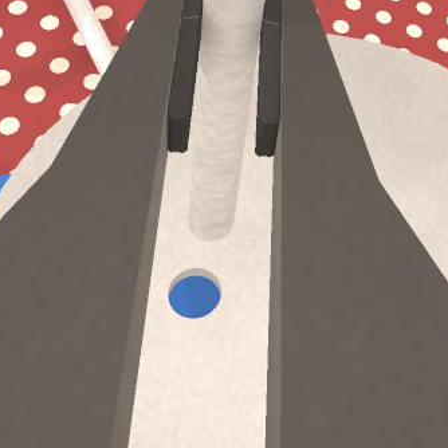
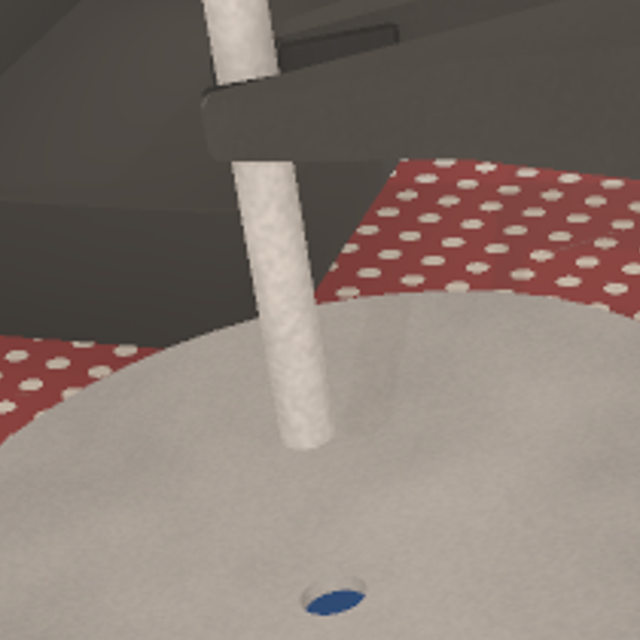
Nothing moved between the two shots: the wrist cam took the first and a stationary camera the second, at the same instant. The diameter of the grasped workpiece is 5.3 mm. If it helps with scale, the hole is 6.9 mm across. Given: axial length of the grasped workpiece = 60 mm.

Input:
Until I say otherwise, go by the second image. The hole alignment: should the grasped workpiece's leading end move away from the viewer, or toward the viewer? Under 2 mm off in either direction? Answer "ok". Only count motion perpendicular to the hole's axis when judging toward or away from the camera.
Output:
ok
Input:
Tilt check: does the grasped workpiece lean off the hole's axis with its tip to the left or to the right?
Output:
Left
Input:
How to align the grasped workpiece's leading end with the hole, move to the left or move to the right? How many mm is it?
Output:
0.9 mm left
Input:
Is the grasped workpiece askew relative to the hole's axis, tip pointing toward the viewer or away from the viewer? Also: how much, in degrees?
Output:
1° toward
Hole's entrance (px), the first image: (194, 292)
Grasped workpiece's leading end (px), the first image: (211, 220)
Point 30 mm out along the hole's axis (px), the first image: (202, 149)
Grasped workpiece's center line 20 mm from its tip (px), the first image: (222, 113)
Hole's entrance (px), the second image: (333, 594)
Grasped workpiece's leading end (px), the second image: (308, 435)
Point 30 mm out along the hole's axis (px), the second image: (275, 329)
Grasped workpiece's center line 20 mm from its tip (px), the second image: (275, 240)
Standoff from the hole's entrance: 17.7 mm
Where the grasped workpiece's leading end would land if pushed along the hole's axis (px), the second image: (340, 585)
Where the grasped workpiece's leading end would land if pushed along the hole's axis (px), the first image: (206, 297)
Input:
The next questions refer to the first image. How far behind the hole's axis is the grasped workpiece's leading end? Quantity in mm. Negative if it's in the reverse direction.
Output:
-0.7
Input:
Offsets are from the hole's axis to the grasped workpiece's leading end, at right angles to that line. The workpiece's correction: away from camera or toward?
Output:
Away from the camera.
